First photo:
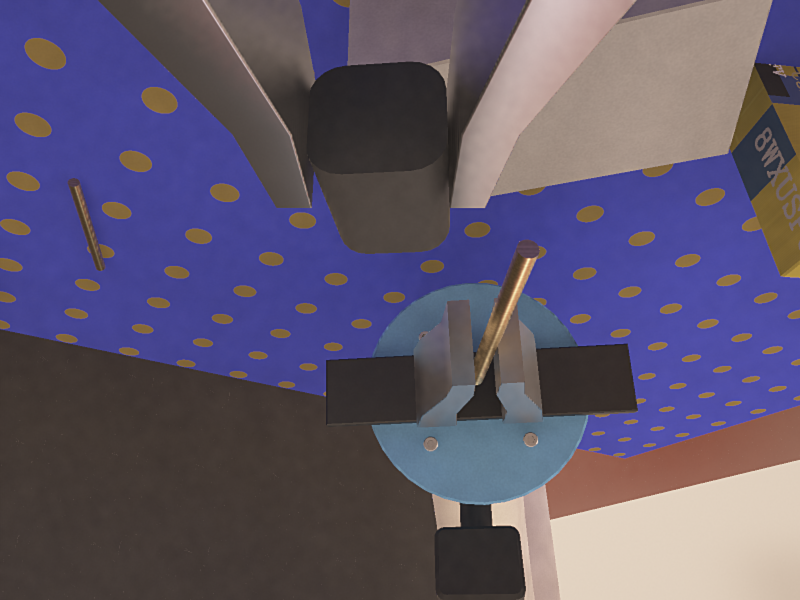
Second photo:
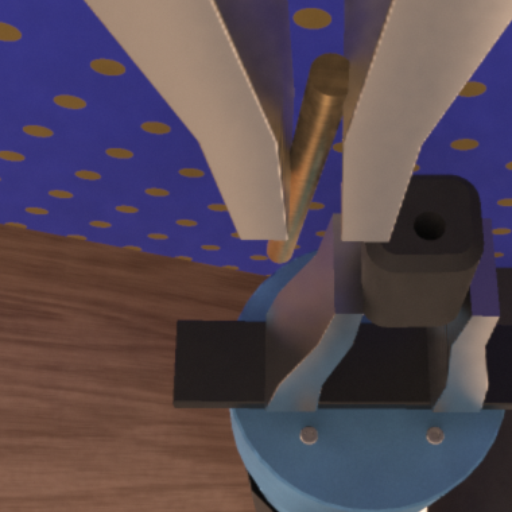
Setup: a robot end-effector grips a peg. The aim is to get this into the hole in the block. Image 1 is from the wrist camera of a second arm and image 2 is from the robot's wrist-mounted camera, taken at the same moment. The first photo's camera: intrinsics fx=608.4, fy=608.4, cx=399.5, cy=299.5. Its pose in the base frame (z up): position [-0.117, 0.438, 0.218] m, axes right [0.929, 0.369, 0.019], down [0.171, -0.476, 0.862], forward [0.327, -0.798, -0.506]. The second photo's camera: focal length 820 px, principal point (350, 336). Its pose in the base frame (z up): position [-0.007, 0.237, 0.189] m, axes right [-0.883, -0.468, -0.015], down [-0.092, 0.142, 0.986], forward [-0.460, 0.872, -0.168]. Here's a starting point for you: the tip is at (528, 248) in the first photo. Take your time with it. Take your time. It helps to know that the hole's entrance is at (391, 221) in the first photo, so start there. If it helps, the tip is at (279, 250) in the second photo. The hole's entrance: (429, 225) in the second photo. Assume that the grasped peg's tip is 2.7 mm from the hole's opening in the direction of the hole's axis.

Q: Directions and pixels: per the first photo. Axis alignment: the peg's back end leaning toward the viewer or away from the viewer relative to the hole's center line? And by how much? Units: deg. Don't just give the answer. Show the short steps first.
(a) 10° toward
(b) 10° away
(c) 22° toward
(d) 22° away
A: Tip at (528, 248)
50 mm back along its center line: (482, 360)
If it were straight, that would be at (507, 329)
The difference has a component of 32.6 px toward the viewer
At about 3.67 px/mm, that's 32.6 / 3.67 = 8.9 mm
Its back end leans asin(8.9 / 50) = 10° that way, so its tip points away from the viewer
Answer: a
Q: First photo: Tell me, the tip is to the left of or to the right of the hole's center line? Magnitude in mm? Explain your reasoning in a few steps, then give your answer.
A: Tip at (528, 248), hole at (391, 221)
Gap along the axis ≈ 2.7 mm
Pushed straight in, it lands at (529, 242)
Its miss has a component of 138.2 px to the right
Scale that way ≈ 5.35 px/mm
Offset = 138.2 / 5.35 = 25.8 mm
Answer: Right, 25.8 mm
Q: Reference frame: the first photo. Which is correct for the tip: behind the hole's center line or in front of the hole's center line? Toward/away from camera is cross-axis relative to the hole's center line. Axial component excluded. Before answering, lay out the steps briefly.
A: The first photo: tip at (528, 248), hole at (391, 221)
The second photo: tip at (279, 250), hole at (429, 225)
Let g be the gap along the axis, d the offset away from the first photo's camera, and s the offset to the right in the first photo
s ≈ 25.9 mm
In the first photo it looks 10.5 mm out along the axis: 0.48 g - 0.86 d + 0.2 s = 10.5
In the second photo it looks -9.4 mm out along the axis: 0.47 g + 0.84 d - 0.27 s = -9.4
Solving: g = 3.0 mm, d = -4.5 mm
Answer: In front
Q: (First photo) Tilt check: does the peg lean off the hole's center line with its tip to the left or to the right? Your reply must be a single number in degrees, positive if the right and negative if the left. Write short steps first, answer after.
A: Tip at (528, 248)
50 mm back along its center line: (482, 360)
If it were straight, that would be at (507, 329)
The difference has a component of 26.1 px to the left
At about 3.85 px/mm, that's 26.1 / 3.85 = 6.8 mm
Its back end leans asin(6.8 / 50) = 8° that way, so its tip points to the right
Answer: 8
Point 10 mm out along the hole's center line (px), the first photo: (396, 244)
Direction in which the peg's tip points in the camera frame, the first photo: [0.06, -0.50, -0.86]
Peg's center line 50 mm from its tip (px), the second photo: (317, 125)
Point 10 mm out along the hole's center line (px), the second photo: (436, 197)
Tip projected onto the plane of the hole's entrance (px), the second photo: (280, 257)
